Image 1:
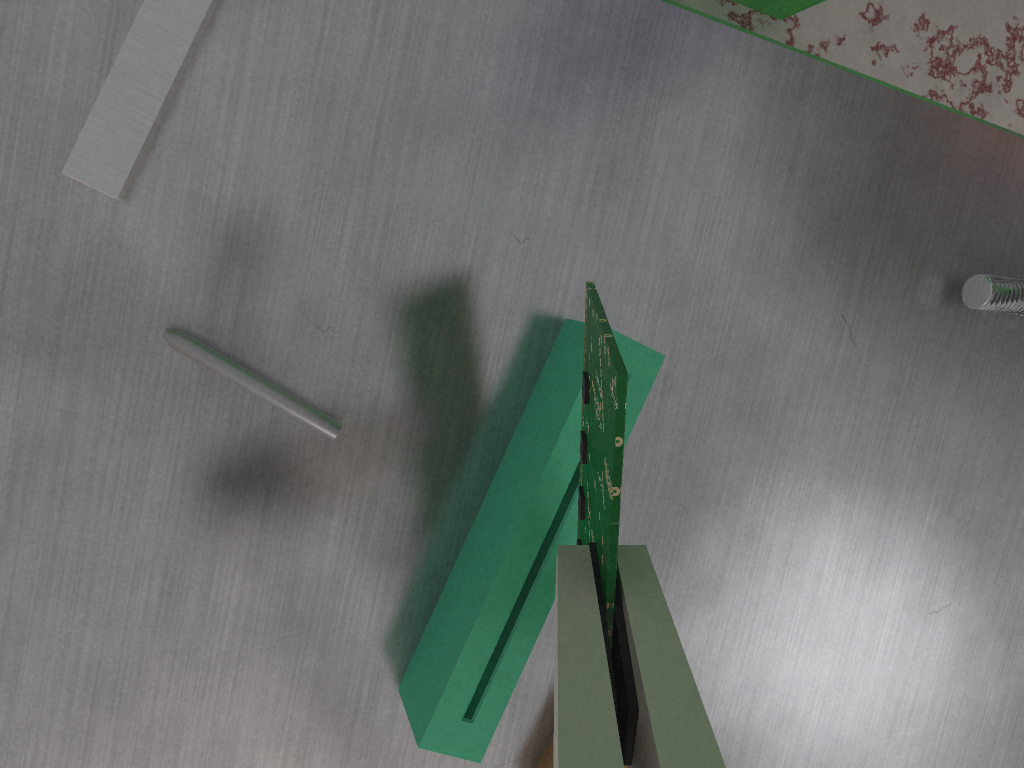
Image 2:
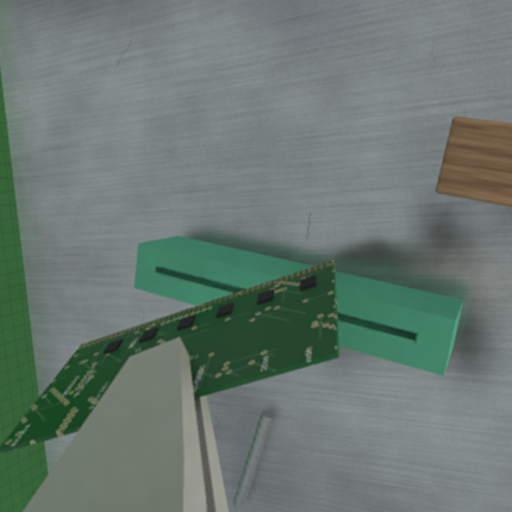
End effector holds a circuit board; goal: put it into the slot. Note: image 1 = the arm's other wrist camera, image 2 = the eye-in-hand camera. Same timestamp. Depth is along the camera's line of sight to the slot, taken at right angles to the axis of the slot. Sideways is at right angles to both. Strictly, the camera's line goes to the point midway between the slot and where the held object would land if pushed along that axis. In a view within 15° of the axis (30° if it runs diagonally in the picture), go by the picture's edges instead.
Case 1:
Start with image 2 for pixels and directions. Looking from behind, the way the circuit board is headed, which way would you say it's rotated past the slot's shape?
Counterclockwise.
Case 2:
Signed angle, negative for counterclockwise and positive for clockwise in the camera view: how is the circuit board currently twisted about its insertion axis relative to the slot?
-27.7°
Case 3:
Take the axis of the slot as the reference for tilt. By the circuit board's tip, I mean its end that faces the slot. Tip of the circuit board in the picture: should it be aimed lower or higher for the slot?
lower
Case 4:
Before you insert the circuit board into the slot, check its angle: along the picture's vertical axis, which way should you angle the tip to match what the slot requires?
Down
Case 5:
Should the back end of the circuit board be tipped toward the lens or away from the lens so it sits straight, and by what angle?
Away from the lens, 9.4°
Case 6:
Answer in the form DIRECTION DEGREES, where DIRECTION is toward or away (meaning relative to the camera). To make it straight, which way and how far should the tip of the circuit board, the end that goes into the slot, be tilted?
toward 9.4
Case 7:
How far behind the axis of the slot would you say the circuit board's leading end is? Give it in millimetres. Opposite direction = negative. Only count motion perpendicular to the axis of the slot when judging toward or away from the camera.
20.0
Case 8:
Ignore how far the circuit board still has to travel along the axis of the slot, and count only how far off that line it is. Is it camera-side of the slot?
No.
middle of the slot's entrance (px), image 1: (546, 547)
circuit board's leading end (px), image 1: (582, 479)
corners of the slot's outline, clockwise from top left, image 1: (618, 378), (626, 381), (474, 714), (466, 712)
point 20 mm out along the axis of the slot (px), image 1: (576, 577)
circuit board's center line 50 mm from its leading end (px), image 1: (604, 610)
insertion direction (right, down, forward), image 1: [-0.31, -0.16, 0.94]
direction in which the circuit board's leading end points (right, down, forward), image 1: [0.00, -0.37, 0.93]
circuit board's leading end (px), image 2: (199, 306)
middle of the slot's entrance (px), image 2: (270, 299)
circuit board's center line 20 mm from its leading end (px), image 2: (186, 335)
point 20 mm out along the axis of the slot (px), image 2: (246, 312)
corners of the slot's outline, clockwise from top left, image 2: (158, 267), (410, 332), (408, 339), (158, 273)
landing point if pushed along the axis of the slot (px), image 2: (216, 299)
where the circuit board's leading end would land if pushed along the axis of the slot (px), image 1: (563, 466)
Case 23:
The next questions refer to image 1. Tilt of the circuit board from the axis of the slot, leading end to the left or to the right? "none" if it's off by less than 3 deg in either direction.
right
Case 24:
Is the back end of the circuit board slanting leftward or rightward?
It slants leftward.
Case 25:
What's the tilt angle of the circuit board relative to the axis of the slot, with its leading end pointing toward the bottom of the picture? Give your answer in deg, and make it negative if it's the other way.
-12.4
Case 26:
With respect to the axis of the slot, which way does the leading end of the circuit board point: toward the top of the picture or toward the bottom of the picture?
up
